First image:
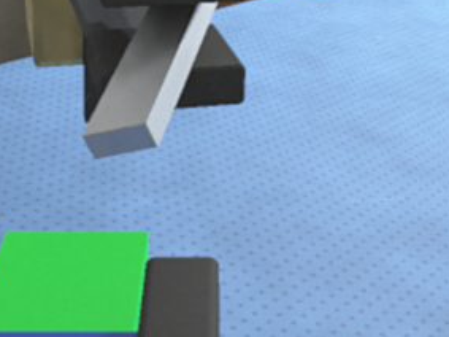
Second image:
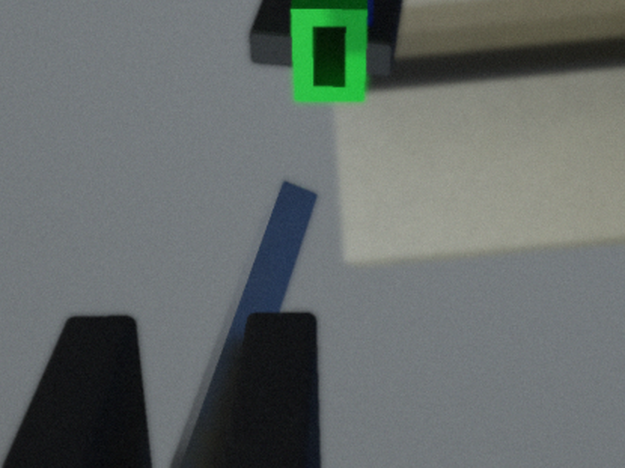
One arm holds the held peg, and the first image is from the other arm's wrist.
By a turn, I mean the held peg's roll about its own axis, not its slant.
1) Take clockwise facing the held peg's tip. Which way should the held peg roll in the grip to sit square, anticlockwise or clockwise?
clockwise
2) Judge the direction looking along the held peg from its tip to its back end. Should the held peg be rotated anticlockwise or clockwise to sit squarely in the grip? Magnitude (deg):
clockwise, 20 degrees
